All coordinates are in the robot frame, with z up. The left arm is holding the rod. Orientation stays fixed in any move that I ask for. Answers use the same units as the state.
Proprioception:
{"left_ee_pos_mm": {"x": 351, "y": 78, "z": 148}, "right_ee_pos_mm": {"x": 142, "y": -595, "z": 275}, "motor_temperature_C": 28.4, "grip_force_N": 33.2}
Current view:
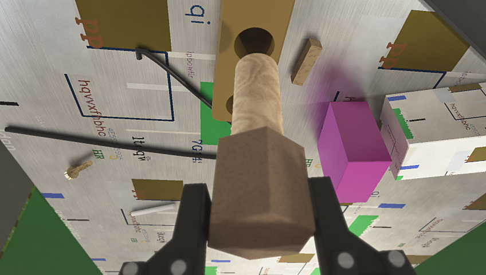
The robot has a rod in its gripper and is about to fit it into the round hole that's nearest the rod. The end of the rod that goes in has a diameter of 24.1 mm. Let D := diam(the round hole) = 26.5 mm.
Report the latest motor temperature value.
28.4 C

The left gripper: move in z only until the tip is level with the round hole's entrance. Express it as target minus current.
{"x": 0, "y": 0, "z": -34}

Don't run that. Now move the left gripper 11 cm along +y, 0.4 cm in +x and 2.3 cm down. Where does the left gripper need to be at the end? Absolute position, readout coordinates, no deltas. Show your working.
Now at {"x": 351, "y": 78, "z": 148}
Move by {"x": 4, "y": 110, "z": -23}
x: 351 + 4 = 355
y: 78 + 110 = 188
z: 148 - 23 = 125
So: {"x": 355, "y": 188, "z": 125}
